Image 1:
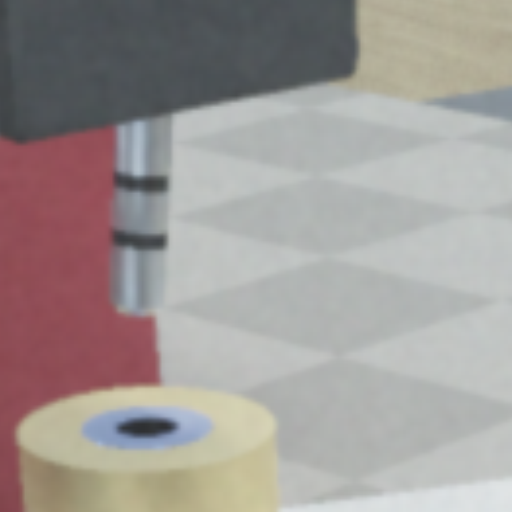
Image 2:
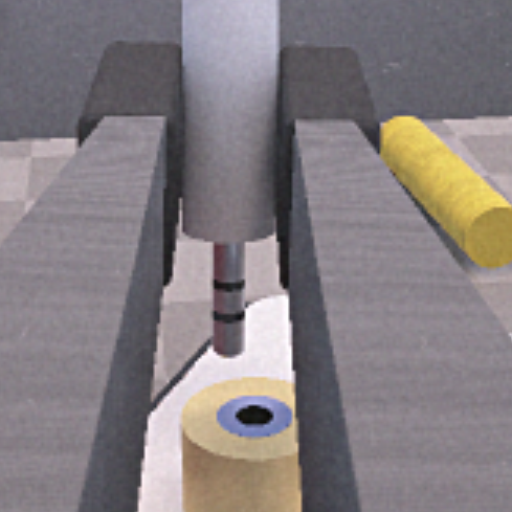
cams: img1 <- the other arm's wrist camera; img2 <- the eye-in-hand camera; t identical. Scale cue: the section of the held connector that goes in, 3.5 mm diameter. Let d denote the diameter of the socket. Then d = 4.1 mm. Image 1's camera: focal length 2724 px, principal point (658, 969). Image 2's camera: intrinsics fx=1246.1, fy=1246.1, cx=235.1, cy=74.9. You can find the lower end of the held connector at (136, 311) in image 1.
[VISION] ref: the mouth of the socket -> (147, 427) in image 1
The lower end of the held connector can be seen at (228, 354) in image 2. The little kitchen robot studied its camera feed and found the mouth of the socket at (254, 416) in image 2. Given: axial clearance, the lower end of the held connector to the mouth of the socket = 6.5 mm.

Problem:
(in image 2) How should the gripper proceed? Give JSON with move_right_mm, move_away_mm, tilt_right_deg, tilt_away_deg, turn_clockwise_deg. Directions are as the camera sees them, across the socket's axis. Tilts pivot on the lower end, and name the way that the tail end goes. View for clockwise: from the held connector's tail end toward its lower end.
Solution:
{"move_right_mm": 2.8, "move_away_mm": -1.9, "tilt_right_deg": -1, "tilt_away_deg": -8, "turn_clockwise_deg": 0}
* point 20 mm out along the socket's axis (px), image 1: (121, 105)
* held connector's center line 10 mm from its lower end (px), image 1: (143, 149)
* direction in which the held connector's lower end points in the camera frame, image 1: [-0.12, 0.90, 0.42]
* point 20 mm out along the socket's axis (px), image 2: (253, 247)
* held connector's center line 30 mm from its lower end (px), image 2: (229, 81)
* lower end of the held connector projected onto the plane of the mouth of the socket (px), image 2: (229, 406)
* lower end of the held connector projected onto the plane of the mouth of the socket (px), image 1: (144, 410)
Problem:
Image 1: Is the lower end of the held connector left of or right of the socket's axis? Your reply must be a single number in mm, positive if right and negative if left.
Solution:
-0.1
